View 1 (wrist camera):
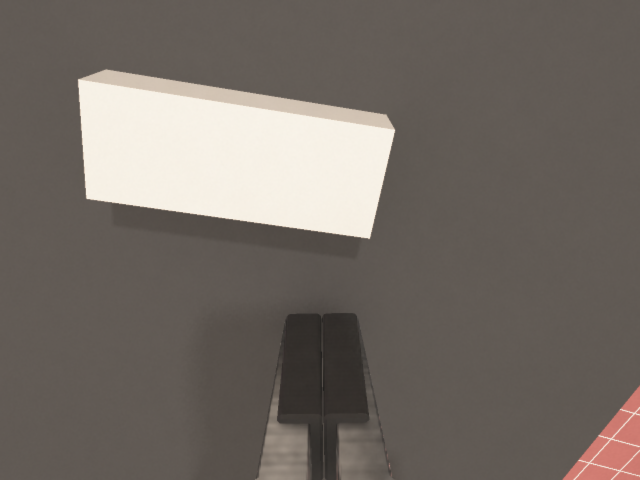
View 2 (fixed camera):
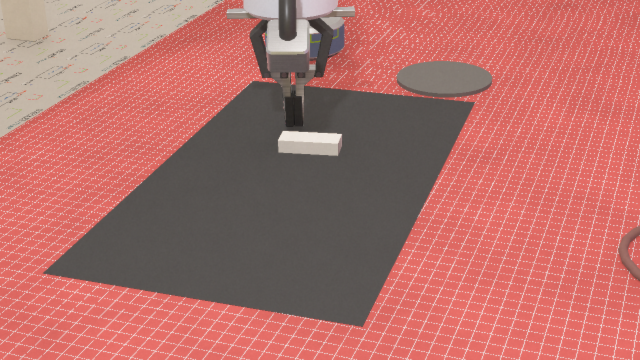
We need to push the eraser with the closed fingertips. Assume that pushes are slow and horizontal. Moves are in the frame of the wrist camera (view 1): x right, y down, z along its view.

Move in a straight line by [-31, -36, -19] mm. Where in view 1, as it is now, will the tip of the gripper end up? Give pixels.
[152, 166]

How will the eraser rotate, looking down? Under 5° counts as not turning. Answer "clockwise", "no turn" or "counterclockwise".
clockwise
